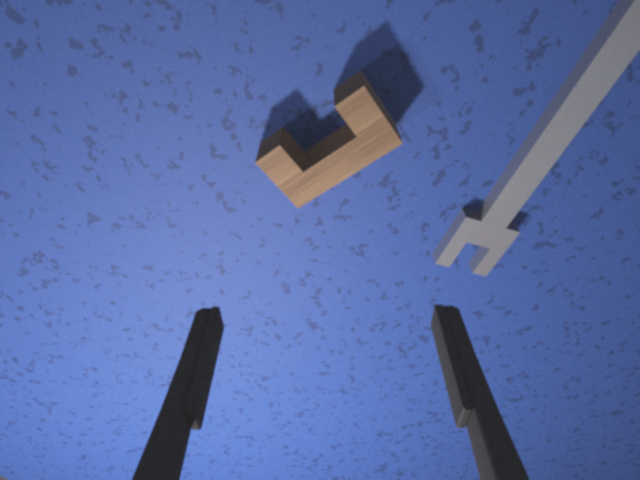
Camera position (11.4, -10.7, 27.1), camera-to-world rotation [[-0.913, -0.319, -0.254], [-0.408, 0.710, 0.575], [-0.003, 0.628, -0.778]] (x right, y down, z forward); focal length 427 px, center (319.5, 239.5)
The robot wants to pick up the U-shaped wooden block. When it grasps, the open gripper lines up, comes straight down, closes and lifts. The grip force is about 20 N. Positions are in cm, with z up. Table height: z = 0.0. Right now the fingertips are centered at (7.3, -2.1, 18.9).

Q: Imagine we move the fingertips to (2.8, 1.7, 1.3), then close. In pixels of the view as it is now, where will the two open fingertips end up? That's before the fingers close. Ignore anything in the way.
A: (316, 172) and (405, 170)

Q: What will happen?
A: A finger hits the U-shaped wooden block on the way in.

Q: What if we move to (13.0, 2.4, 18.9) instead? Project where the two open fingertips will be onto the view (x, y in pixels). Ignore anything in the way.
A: (10, 352) and (201, 351)

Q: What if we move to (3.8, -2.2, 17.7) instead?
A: (332, 315) and (517, 314)

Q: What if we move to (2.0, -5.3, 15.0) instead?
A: (416, 217) and (592, 214)

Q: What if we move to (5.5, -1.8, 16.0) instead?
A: (284, 275) and (455, 273)
